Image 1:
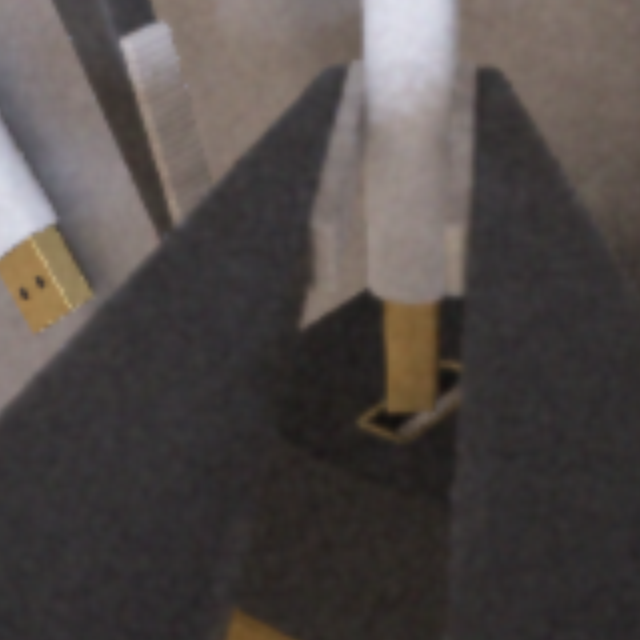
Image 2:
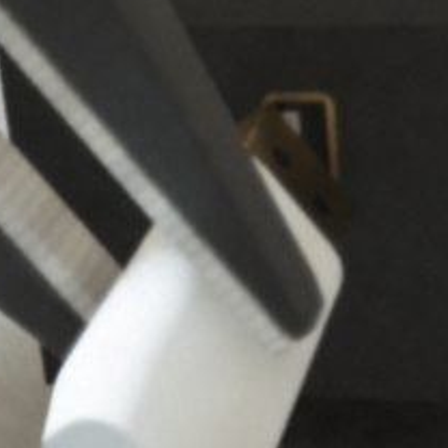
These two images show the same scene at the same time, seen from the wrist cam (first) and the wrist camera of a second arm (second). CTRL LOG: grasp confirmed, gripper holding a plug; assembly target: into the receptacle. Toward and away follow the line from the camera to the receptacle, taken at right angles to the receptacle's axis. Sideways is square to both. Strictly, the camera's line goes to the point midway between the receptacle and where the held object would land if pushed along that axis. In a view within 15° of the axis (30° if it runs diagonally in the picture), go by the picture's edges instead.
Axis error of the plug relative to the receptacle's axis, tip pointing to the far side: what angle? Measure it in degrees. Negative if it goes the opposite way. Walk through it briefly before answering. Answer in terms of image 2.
Tip at (295, 166)
30 mm back along its center line: (205, 344)
If it were straight, that would be at (211, 332)
The difference has a component of 12.9 px to the far side
At about 12.09 px/mm, that's 12.9 / 12.09 = 1.1 mm
Its rear end leans asin(1.1 / 30) = 2° that way, so its tip points to the near side
Final answer: -2
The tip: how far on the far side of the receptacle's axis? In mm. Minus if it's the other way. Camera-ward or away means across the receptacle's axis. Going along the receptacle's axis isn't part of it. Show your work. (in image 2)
Image 2: tip at (295, 166), receptacle at (302, 167)
Image 1: tip at (414, 379), receptacle at (425, 400)
Let g be the gap along the axis, d the offset away from image 2's camera, and s the offset to the right in image 2
s ≈ -0.6 mm
In image 2 it looks 0.2 mm out along the axis: 0.43 g + 0.9 d = 0.2
In image 1 it looks 2.0 mm out along the axis: 0.84 g + 0.2 d + 0.5 s = 2.0
Solving: g = 3.0 mm, d = -1.2 mm
Final answer: -1.2
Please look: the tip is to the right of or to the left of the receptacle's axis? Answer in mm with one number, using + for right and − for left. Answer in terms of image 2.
-0.6
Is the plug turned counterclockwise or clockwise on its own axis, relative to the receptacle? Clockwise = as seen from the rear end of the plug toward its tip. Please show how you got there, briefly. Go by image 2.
Across its tip, its midline runs from (251, 113) to (338, 218)
Matched to the receptacle, that would run from (290, 101) to (300, 229)
So it's rolled about 35° counterclockwise
Final answer: Counterclockwise
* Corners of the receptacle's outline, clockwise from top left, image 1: (363, 422), (444, 364), (485, 379), (405, 439)
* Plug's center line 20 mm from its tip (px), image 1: (413, 187)
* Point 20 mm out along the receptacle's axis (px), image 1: (417, 212)
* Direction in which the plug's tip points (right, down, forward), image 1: [0.00, 0.94, 0.34]
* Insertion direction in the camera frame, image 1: [0.03, 0.93, 0.36]
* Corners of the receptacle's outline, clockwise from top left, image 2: (269, 100), (326, 100), (334, 233), (279, 232)
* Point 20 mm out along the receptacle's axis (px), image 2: (252, 268)
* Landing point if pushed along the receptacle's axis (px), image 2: (302, 153)
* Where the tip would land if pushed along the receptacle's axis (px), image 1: (416, 406)
